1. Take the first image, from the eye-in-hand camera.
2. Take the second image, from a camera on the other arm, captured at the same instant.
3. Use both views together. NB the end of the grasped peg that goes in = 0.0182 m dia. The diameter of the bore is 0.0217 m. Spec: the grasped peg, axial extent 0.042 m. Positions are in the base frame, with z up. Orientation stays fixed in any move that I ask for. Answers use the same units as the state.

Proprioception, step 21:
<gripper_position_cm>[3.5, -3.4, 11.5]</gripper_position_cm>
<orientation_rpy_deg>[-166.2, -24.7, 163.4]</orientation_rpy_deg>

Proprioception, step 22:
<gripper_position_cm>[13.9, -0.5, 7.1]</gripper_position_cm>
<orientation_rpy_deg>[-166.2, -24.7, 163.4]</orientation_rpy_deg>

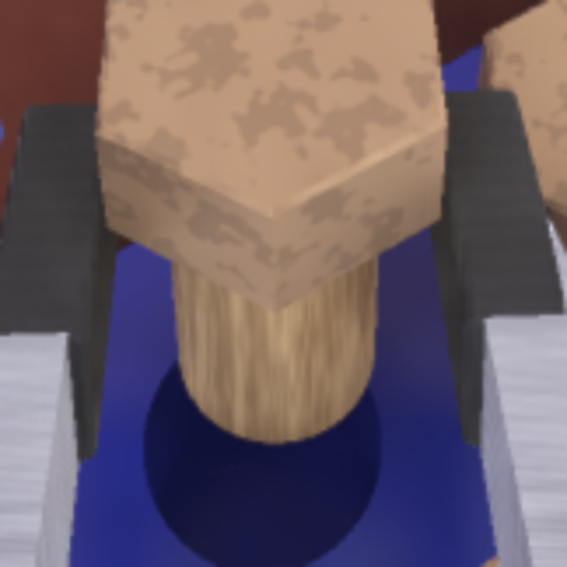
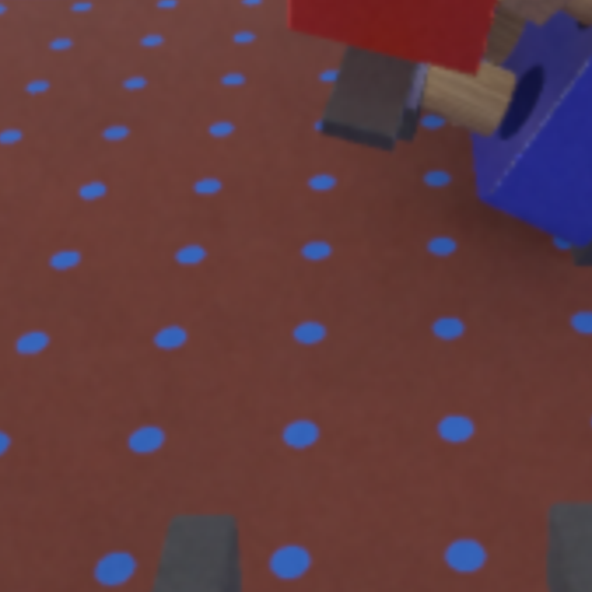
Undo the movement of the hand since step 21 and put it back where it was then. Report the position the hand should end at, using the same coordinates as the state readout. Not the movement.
[3.5, -3.4, 11.5]
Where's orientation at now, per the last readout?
[-166.2, -24.7, 163.4]
